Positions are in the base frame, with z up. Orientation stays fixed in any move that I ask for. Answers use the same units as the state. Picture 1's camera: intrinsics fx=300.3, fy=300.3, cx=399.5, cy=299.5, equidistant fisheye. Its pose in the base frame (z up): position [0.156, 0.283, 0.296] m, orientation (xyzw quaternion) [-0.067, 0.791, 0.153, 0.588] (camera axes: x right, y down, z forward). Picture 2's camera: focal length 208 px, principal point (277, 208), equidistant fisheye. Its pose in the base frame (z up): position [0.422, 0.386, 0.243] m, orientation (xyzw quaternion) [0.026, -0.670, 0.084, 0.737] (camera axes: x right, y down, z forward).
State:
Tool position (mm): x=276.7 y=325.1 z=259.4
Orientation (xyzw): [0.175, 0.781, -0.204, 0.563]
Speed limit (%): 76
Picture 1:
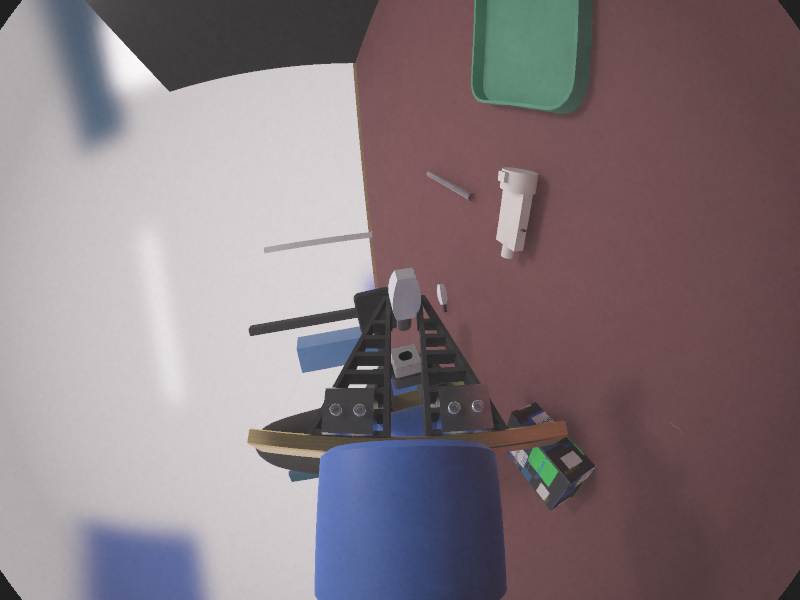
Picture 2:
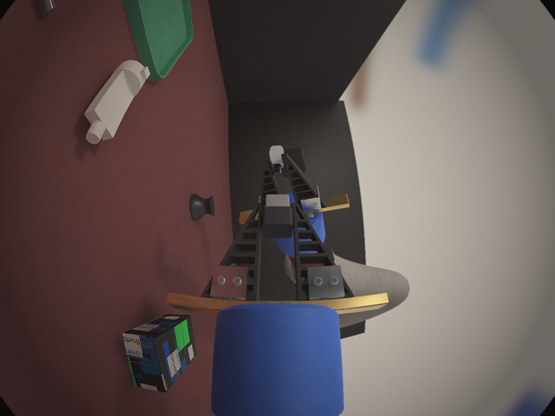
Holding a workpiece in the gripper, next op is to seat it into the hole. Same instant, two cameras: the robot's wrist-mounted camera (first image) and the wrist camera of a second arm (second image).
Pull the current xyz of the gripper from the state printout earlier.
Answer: x=276.7 y=325.1 z=259.4
